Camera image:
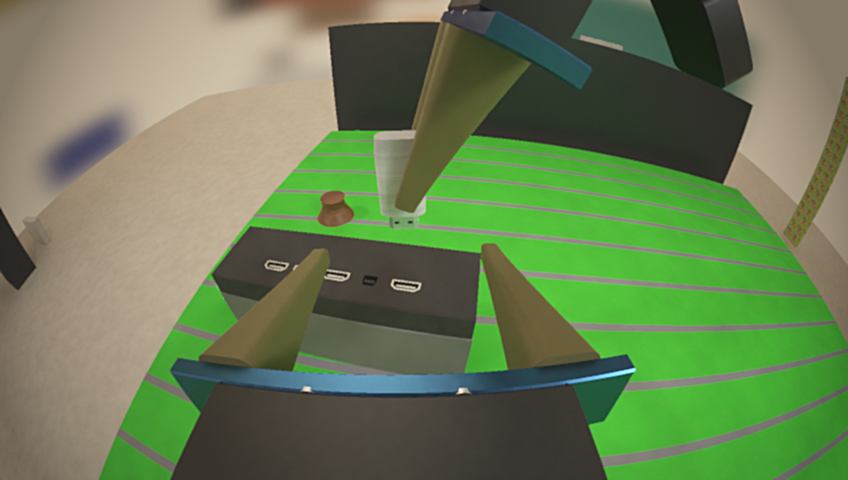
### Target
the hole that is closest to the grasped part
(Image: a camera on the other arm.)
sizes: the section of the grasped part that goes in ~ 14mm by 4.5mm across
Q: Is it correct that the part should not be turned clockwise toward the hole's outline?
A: No
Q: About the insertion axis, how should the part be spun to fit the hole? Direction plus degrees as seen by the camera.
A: CW 11°
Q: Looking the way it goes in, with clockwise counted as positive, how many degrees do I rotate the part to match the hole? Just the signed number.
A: +11
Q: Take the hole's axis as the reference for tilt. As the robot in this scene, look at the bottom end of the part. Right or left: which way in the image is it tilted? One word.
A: right
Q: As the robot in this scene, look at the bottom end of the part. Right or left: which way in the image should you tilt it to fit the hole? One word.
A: left
